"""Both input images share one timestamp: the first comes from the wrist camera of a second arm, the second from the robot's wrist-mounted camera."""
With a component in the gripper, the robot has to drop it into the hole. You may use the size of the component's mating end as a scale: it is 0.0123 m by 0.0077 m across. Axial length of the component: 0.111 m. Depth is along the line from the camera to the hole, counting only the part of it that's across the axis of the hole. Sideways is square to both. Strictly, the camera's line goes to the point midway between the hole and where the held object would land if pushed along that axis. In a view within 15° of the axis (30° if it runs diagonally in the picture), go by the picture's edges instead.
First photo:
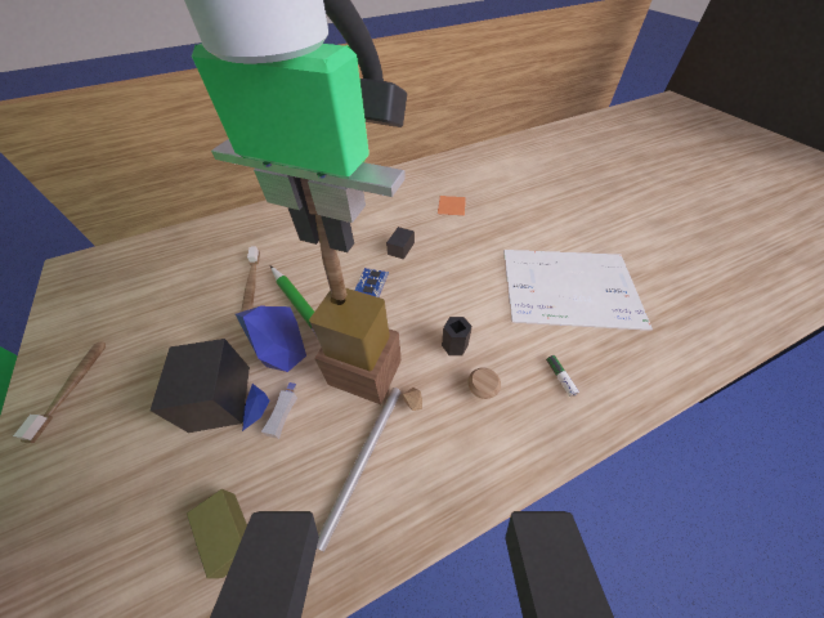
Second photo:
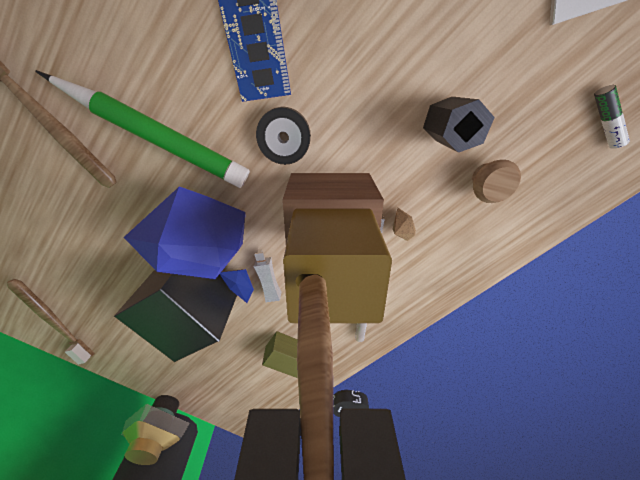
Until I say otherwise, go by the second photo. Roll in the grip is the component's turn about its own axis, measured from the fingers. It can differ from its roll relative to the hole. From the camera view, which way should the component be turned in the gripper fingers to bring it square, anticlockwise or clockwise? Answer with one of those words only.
clockwise

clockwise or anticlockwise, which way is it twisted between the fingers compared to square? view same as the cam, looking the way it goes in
anticlockwise

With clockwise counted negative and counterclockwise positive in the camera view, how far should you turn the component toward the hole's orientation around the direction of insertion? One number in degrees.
-19°

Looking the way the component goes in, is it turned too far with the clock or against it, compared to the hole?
Against it

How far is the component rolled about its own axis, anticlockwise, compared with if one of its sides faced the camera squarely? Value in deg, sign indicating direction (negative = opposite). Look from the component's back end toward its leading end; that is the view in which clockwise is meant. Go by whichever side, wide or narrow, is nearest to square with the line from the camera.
18

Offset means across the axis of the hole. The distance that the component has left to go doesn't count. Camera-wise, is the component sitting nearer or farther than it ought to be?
nearer

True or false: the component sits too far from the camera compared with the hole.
False
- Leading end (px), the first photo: x=340, y=298
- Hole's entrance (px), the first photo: x=337, y=300
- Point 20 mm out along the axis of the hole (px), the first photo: x=332, y=284
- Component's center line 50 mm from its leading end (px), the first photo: x=329, y=254
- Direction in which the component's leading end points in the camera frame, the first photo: [-0.02, 0.60, 0.80]
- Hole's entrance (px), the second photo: x=309, y=281
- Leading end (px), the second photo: x=312, y=279
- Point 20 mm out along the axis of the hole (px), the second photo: x=308, y=311
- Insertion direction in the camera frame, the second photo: [0.00, -0.49, 0.87]
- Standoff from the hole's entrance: 1 mm
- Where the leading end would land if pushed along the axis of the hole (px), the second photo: x=312, y=277
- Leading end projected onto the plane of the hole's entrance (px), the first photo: x=340, y=298

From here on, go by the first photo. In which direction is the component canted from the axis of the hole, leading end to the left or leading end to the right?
Left

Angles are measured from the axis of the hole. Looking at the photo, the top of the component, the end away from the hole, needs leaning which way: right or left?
left
